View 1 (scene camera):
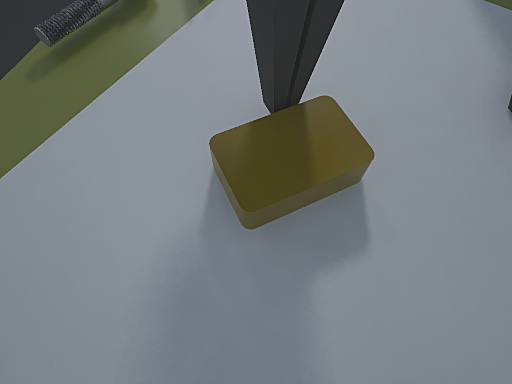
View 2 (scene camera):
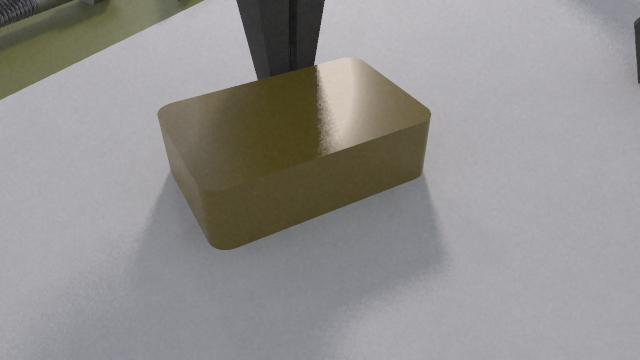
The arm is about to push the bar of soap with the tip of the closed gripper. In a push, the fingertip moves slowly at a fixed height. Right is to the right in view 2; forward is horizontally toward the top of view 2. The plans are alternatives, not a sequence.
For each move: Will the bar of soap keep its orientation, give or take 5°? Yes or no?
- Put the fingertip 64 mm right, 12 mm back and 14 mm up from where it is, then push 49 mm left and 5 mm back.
No
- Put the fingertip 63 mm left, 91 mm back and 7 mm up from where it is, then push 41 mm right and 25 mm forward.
Yes
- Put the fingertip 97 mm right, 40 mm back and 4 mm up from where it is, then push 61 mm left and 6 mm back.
Yes
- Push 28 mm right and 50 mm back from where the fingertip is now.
No
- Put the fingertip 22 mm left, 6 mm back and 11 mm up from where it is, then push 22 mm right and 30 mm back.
Yes
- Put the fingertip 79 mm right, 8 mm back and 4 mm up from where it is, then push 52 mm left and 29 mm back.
Yes
